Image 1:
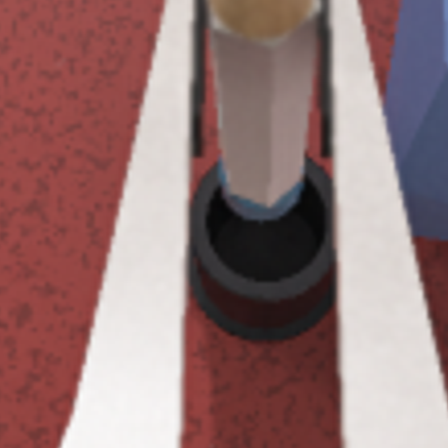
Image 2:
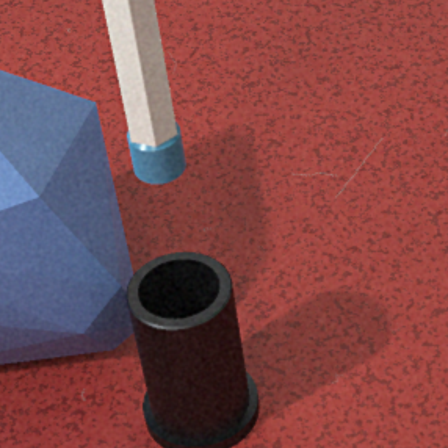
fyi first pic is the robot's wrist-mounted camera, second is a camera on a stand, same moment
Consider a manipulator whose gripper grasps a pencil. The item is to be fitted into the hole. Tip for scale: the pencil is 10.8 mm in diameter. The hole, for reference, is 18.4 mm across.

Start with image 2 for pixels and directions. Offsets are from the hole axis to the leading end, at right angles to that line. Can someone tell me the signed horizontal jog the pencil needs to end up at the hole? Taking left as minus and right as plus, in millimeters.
-1 mm
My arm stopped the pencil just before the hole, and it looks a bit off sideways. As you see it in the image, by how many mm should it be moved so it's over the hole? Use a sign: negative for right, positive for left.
+1 mm
